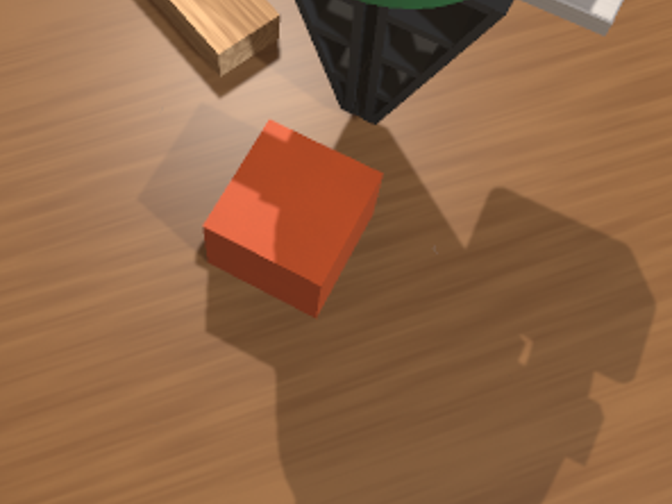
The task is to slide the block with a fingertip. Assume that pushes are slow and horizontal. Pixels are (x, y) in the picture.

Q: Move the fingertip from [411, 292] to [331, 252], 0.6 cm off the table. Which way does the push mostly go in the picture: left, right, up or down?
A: left

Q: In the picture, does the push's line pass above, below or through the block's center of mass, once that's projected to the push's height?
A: Through it

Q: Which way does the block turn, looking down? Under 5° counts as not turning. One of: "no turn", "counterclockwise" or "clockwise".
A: no turn
